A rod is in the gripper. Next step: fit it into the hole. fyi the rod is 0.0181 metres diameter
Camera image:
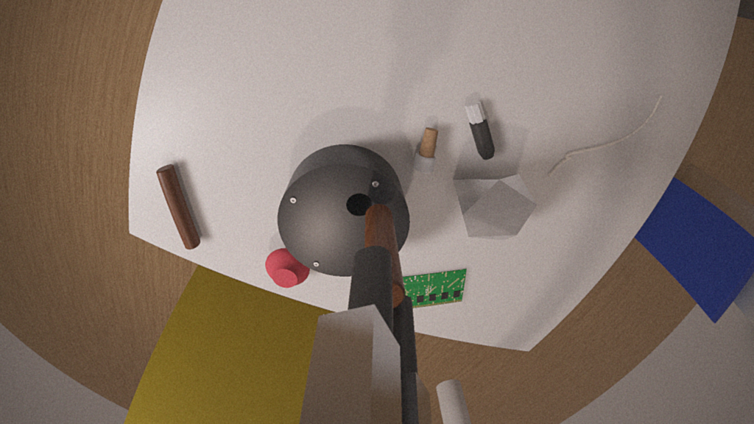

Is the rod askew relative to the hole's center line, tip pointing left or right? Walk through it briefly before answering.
Tip at [378, 215]
30 mm back along its center line: [380, 237]
If it were straight, that would be at [382, 242]
The difference has a component of 1.6 px left
At about 1.71 px/mm, that's 1.6 / 1.71 = 0.9 mm
Its back end leans asin(0.9 / 30) = 2° that way, so its tip points right
=> Right
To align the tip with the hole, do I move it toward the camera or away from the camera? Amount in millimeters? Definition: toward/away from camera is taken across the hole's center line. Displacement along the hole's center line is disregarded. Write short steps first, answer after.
Tip at [378, 215], hole at [359, 205]
Gap along the axis ≈ 13.1 mm
Pushed straight in, it lands at [377, 206]
Its miss has a component of 2.9 px away from the camera
Scale that way ≈ 1.24 px/mm
Offset = 2.9 / 1.24 = 2.3 mm
=> Toward, 2.3 mm
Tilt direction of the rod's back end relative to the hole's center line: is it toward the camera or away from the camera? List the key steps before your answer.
Tip at [378, 215]
30 mm back along its center line: [380, 237]
If it were straight, that would be at [382, 242]
The difference has a component of 4.6 px toward the camera
At about 1.39 px/mm, that's 4.6 / 1.39 = 3.3 mm
Its back end leans asin(3.3 / 30) = 6° that way, so its tip points away from the camera
=> Toward
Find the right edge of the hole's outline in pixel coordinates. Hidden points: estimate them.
[372, 203]
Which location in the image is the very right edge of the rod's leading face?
[390, 215]
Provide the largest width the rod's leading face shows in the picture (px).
24 px
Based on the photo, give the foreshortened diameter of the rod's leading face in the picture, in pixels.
21 px
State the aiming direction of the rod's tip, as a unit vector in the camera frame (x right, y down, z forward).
[-0.03, -0.41, 0.91]
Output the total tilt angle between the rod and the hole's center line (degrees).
7 degrees
